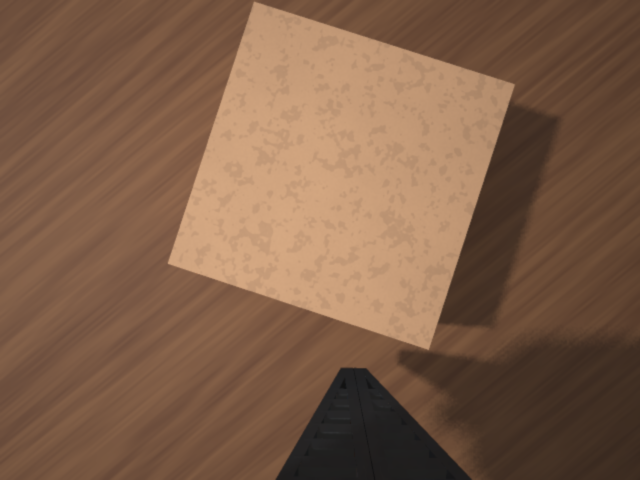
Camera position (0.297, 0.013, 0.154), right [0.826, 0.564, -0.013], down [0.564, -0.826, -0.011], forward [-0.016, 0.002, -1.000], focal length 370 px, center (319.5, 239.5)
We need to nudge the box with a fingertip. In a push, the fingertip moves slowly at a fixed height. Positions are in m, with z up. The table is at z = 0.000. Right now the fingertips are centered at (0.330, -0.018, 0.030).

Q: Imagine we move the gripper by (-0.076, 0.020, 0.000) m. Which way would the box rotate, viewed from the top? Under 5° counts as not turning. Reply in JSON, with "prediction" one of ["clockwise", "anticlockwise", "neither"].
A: {"prediction": "clockwise"}

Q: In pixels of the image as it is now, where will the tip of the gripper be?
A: (201, 199)
